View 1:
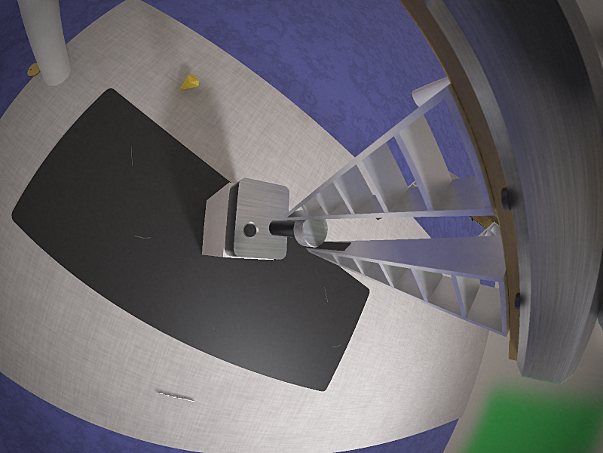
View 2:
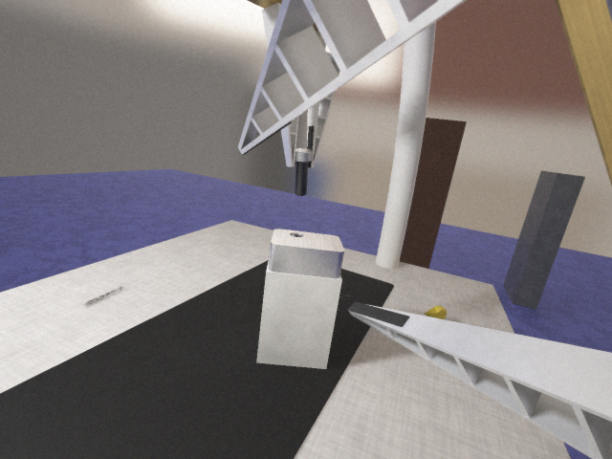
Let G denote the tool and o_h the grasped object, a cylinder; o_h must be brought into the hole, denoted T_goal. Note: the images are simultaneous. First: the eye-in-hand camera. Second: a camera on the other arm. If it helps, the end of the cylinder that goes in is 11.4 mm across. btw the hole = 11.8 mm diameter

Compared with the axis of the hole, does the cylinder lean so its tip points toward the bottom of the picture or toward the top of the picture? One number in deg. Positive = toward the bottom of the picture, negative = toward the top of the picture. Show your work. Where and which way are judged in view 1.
Tip at [274, 227]
30 mm back along its center line: [302, 229]
If it were straight, that would be at [297, 224]
The difference has a component of 5.6 px toward the bottom of the picture
At about 1.63 px/mm, that's 5.6 / 1.63 = 3.4 mm
Its rear end leans asin(3.4 / 30) = 7° that way, so its tip points toward the top of the picture
Final answer: -7

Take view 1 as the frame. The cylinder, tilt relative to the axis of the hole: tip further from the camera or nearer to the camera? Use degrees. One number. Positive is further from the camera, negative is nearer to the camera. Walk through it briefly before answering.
If it were straight, the cylinder would be seen about 28° from end-on
It's seen about 35° from end-on
Its rear end leans 35 - 28 = 7° further from the camera, so its tip points nearer to the camera
Final answer: -7
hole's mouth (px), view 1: [250, 230]
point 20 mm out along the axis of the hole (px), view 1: [260, 228]
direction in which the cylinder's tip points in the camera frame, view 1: [-0.65, -0.02, 0.76]
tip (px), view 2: [300, 194]
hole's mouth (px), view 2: [296, 234]
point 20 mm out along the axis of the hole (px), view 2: [299, 215]
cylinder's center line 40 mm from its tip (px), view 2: [302, 152]
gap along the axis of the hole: 41.7 mm
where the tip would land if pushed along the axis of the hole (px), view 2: [295, 235]
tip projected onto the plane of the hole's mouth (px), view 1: [252, 231]
